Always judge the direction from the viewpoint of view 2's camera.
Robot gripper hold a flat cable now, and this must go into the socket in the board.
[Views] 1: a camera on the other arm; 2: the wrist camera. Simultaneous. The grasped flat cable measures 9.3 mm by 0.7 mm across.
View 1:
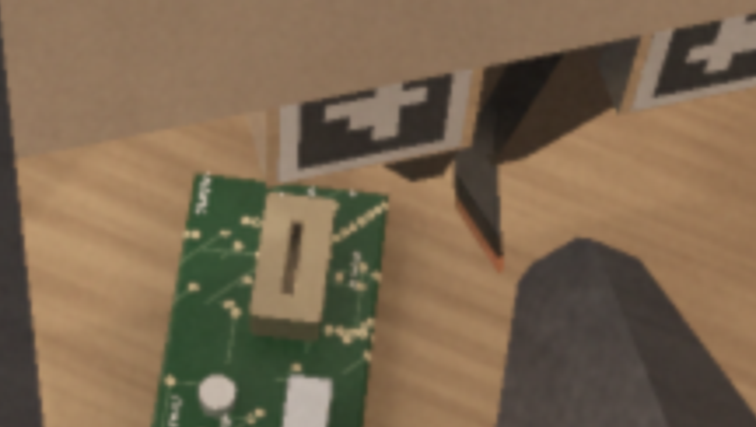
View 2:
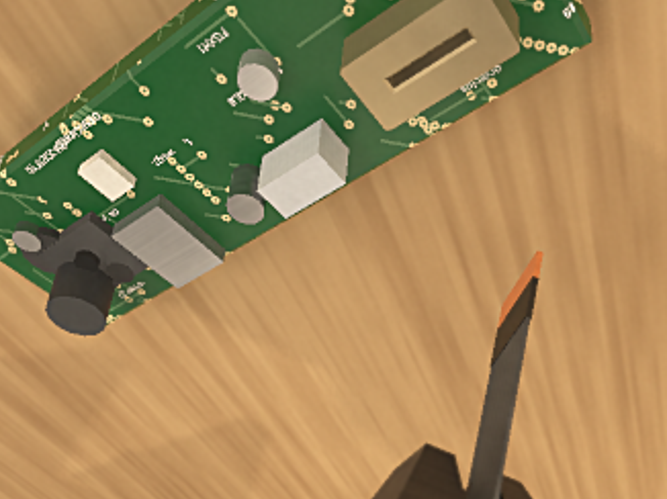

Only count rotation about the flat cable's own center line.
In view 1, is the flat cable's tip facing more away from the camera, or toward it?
away
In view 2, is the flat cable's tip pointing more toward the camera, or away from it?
away
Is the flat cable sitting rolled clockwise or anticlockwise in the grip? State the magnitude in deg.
anticlockwise, 15 degrees
